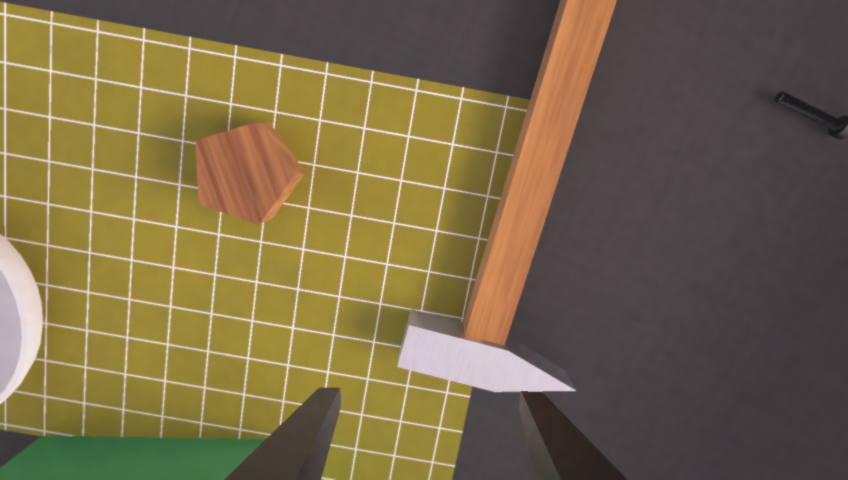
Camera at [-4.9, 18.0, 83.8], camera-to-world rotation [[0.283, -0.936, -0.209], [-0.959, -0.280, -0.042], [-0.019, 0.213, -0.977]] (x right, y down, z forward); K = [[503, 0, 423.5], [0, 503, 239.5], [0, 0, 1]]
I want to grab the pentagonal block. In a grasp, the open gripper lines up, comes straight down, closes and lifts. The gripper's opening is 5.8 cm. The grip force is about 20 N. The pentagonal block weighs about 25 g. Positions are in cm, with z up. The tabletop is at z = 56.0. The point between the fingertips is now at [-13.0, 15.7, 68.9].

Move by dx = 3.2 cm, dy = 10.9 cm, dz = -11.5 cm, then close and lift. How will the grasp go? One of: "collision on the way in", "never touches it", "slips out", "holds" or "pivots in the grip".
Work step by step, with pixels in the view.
Open fingertips: [194, 175] and [304, 176]
Their height above the table: 1.5 cm
Way in: clear.
The fingers overlap it by 0.9 cm from their tips.
Width at the pads: 4.8 cm
Once gripped, the pads press on it head-on.
Weight: about 25 g
Center of mass: [248, 172], 0.3 cm horizontally from the middle of where it's gripped
The pads can hold that.
Answer: holds
